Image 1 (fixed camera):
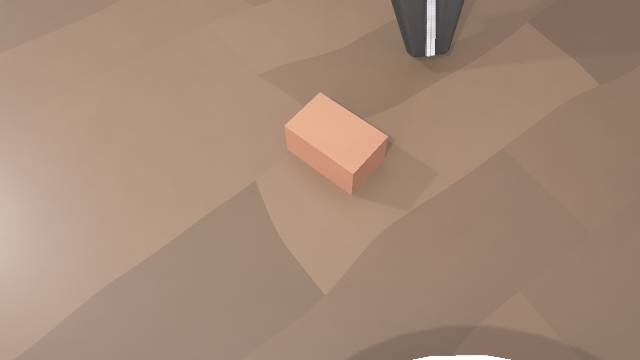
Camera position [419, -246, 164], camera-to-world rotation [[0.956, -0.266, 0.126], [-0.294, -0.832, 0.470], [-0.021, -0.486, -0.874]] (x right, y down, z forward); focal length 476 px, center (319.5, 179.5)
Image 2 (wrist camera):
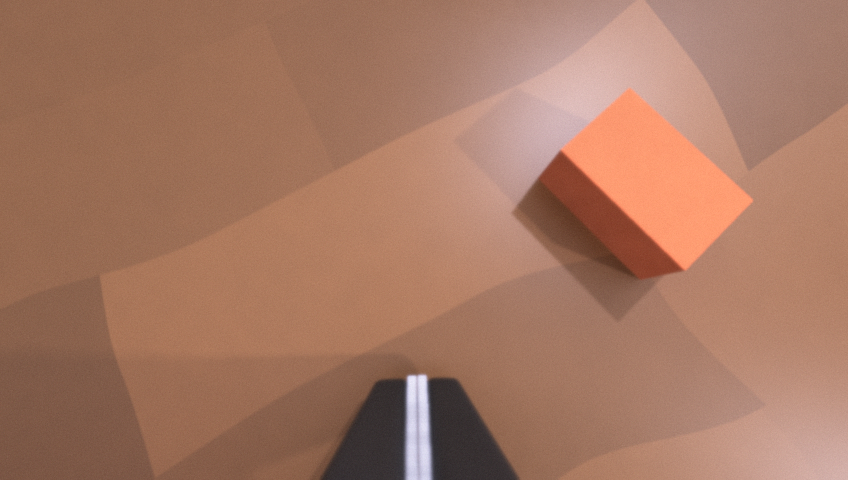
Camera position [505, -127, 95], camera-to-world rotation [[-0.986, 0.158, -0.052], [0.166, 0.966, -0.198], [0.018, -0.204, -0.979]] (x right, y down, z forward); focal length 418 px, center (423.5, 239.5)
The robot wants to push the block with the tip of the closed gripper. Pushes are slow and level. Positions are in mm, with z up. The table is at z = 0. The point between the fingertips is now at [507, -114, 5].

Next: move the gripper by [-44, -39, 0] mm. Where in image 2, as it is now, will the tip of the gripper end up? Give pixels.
[581, 182]

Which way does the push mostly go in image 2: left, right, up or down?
up

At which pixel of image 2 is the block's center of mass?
[635, 188]

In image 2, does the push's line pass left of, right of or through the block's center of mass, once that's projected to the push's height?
Left of it

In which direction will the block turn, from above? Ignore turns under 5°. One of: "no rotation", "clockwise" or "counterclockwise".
clockwise
